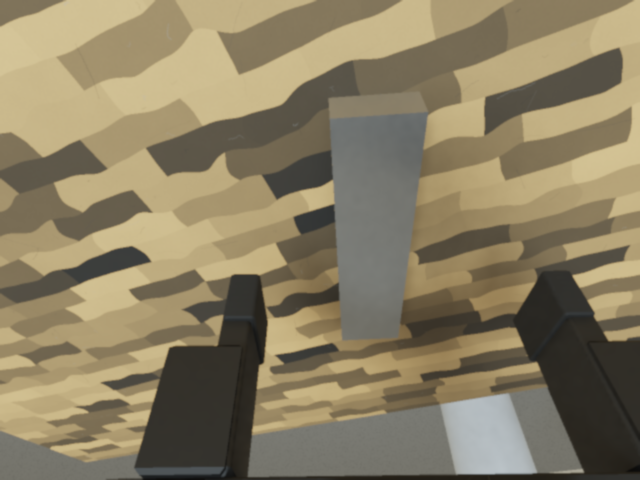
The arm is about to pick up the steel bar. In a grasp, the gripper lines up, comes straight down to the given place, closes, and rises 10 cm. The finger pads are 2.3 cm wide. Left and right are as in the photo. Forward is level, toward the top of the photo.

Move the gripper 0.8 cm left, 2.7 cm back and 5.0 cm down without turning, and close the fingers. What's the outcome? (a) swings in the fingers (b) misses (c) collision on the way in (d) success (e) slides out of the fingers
d
